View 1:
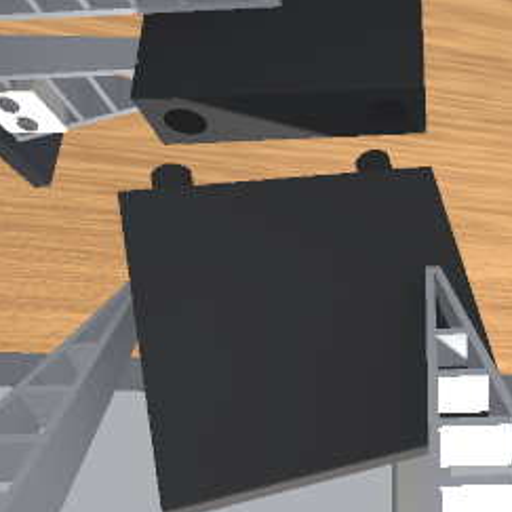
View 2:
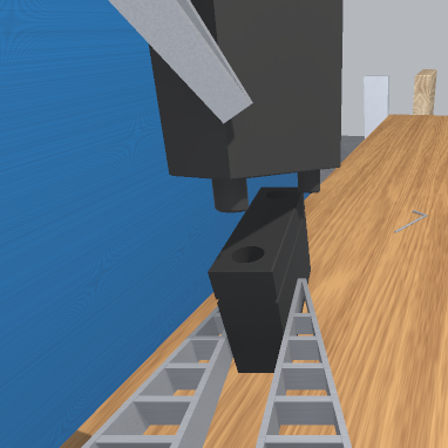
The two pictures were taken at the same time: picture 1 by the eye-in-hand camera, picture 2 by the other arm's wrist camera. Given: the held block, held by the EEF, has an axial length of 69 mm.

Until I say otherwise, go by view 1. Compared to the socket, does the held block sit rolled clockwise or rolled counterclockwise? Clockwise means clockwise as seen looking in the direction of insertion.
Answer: clockwise
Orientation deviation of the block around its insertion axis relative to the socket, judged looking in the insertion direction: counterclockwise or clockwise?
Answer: clockwise
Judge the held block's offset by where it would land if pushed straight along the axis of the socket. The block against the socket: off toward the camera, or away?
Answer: away
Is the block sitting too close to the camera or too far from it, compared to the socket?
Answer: Too far
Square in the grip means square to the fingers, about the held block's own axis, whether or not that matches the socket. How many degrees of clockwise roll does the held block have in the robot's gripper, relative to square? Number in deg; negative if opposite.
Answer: +19
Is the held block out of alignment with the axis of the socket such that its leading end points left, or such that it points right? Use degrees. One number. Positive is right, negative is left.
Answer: -14
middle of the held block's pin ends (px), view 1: (276, 164)
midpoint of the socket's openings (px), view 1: (286, 117)
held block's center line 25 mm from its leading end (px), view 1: (300, 264)
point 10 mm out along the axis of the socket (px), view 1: (283, 156)
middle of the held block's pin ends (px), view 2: (277, 199)
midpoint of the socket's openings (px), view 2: (265, 219)
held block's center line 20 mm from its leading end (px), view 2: (274, 128)
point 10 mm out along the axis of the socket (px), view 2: (260, 190)
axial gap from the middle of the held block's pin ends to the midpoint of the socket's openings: 8.2 mm
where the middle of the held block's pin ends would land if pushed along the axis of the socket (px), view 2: (281, 223)
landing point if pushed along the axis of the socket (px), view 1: (278, 134)
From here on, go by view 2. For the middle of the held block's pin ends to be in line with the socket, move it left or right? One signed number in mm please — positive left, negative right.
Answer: +4.8
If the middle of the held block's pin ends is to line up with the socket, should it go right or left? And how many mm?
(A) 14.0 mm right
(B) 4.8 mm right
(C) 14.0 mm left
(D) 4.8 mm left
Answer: D
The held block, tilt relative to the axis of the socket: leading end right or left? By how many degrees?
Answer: 6° left
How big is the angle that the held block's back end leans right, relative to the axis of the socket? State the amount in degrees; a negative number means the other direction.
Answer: +6
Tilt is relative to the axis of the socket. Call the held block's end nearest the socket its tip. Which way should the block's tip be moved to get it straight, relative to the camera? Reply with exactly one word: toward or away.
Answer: away
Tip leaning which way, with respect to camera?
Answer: Toward the camera.
